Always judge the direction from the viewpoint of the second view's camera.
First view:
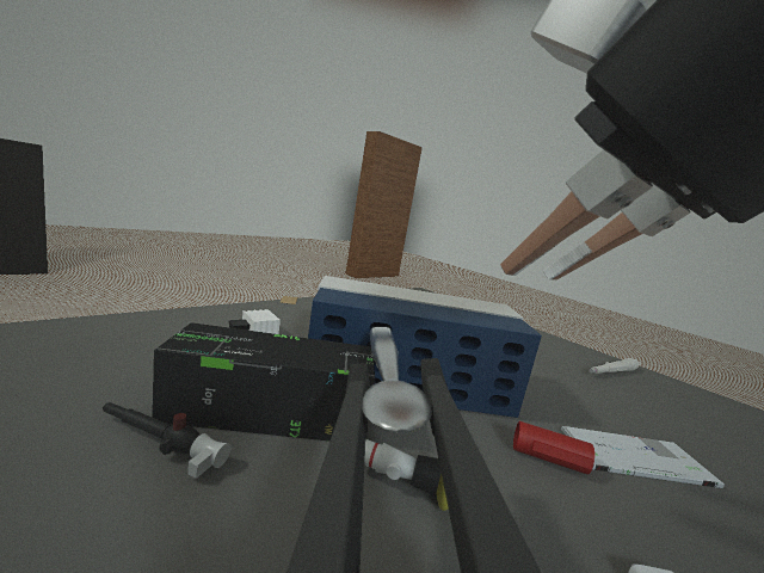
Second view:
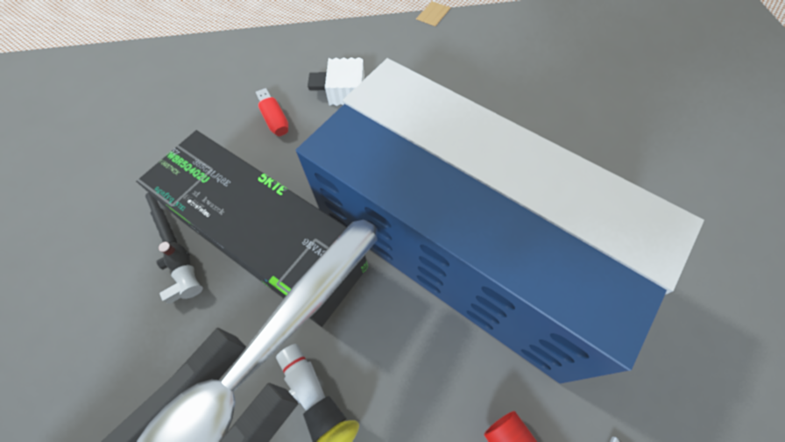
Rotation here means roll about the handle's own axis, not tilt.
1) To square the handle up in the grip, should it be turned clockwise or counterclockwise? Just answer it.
counterclockwise
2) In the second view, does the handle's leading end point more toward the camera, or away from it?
away
